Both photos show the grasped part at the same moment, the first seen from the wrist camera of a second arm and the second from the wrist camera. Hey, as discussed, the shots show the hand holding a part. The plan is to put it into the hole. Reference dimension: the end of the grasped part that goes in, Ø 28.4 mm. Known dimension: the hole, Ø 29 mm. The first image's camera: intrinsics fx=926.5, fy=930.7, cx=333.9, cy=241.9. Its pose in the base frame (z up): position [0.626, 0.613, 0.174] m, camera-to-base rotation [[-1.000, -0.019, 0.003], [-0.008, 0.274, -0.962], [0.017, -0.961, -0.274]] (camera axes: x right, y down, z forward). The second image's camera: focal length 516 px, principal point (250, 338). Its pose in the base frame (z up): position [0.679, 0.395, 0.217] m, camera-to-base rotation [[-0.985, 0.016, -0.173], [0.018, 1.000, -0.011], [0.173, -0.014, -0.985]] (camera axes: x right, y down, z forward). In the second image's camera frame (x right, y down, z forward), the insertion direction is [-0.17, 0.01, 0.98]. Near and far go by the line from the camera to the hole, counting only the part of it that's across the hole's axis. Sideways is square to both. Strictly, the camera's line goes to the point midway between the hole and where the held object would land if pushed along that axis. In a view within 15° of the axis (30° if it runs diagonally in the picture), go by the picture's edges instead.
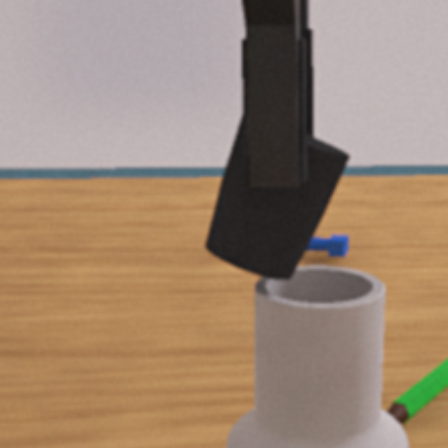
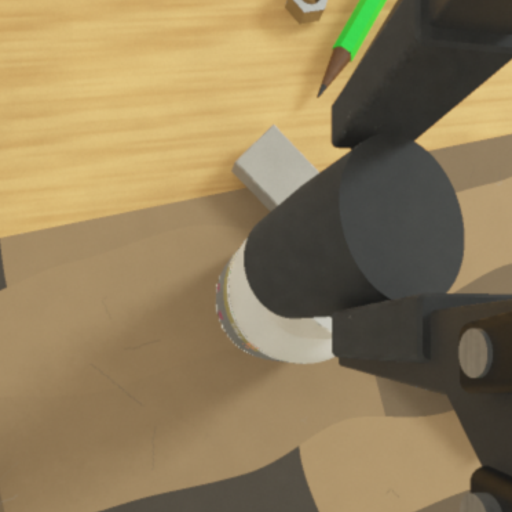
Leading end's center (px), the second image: (289, 266)

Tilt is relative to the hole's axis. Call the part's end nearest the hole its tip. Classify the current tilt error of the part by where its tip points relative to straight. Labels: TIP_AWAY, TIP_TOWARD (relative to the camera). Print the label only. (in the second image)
TIP_TOWARD

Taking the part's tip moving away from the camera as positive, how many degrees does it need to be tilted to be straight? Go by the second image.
21°
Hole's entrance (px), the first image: (319, 285)

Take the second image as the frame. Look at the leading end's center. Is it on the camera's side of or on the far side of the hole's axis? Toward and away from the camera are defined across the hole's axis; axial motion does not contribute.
Camera's side

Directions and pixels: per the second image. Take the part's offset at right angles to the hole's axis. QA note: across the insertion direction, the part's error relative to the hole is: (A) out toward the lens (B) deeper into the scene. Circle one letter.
A
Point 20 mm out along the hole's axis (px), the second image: (391, 252)
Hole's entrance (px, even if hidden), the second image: (356, 267)
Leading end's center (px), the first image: (248, 260)
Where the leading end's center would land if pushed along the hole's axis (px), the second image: (282, 270)
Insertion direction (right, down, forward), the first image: [-0.02, 0.96, 0.27]
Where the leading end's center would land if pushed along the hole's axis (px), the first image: (248, 284)
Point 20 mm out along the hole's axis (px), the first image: (320, 212)
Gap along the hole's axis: 7 mm
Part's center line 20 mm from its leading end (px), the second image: (346, 243)

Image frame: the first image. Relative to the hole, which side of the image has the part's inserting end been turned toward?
Left
